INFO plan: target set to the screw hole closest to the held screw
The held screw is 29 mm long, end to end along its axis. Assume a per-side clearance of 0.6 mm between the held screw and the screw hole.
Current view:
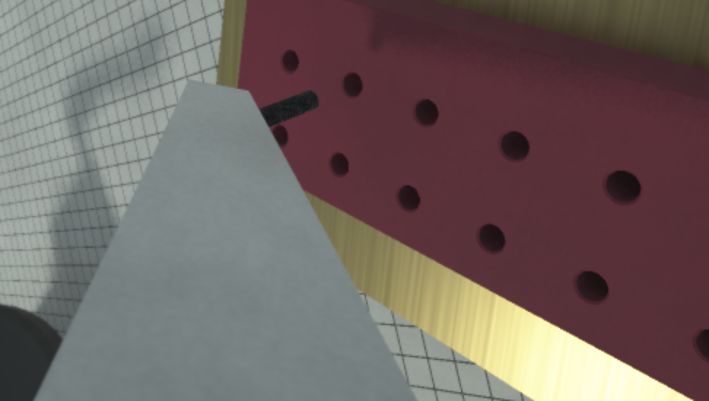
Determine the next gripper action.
Swing the held screw's back end 7° up in the image and 6° closer to the camera, pivoting on its leading end. Shift the held screw 1 mm up in the image and 2 mm farther from the camera. Then push it straight in.
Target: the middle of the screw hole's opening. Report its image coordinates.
[351, 84]
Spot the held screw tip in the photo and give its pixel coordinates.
[312, 99]
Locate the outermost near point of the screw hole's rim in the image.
[361, 82]
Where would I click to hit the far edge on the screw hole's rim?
[342, 86]
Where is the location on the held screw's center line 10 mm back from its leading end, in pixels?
[275, 113]
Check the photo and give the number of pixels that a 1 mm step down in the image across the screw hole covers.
4.7
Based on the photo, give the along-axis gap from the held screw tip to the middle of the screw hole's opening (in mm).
15 mm
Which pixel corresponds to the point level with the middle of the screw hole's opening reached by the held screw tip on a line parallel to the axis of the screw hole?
[359, 89]
